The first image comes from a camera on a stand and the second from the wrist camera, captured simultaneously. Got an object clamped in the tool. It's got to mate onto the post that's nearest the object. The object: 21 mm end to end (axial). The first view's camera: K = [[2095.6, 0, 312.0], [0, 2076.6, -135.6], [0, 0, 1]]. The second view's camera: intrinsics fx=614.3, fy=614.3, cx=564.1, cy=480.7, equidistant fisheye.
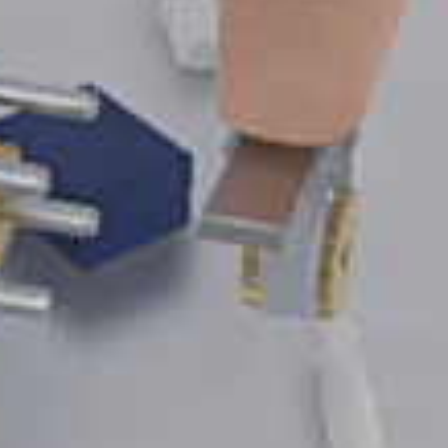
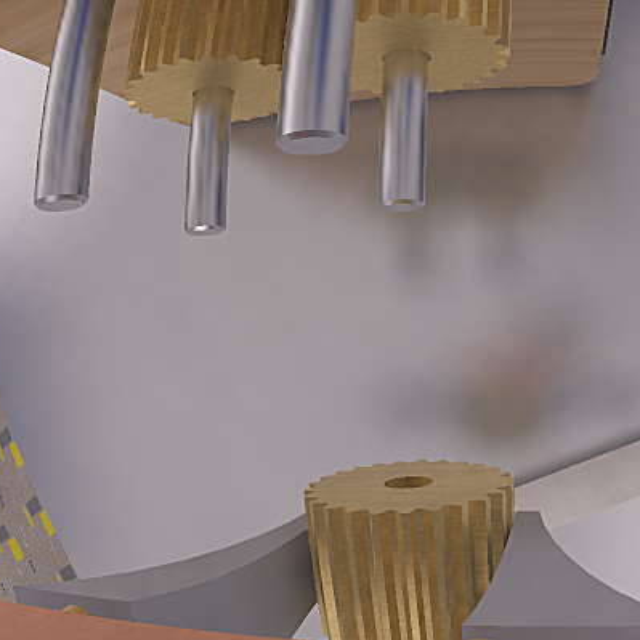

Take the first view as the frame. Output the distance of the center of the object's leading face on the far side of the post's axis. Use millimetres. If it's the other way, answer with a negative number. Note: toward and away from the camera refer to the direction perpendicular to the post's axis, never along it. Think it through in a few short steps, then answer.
The first view: leading end at [256, 239], post at [94, 223]
The second view: leading end at [408, 482], post at [401, 207]
Let g be the gap along the axis, d the offset away from the first view's camera, and s the offset downward in the first view
s ≈ -2.7 mm
In the first view it looks 37.3 mm out along the axis: 0.96 g + 0.26 d = 37.3
In the second view it looks 0.0 mm across the axis (right is positive): 0.93 d - 0.37 s = 0.0
Solving: g = 39.1 mm, d = -1.1 mm
Answer: -1.1
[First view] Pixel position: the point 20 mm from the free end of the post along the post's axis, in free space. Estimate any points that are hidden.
[176, 237]
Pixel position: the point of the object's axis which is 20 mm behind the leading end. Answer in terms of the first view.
[341, 254]
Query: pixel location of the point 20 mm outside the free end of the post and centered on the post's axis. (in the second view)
[401, 346]
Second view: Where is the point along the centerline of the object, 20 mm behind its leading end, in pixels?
[418, 610]
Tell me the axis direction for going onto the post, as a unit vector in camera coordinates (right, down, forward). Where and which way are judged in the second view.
[0.00, -0.97, -0.25]
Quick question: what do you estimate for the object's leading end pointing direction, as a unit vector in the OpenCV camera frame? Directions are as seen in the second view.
[0.00, -0.97, -0.25]
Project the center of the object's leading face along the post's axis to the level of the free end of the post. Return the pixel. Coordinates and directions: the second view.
[401, 203]
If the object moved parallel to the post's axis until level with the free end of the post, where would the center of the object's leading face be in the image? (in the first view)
[95, 211]
